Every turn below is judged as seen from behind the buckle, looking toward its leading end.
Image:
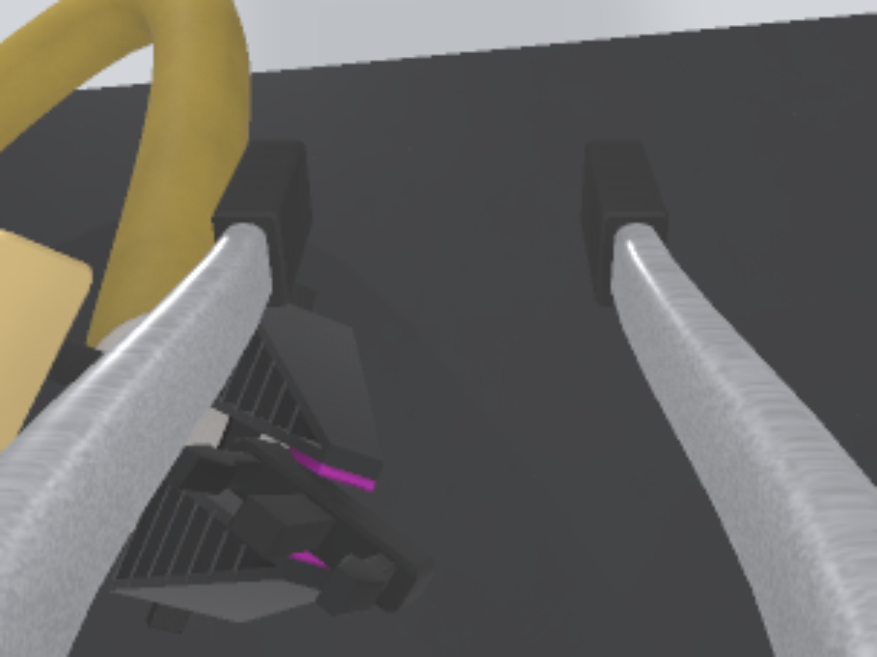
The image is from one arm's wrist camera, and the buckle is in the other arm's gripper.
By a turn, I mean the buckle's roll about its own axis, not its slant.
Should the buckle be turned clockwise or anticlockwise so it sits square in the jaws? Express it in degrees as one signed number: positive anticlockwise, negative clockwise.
-14
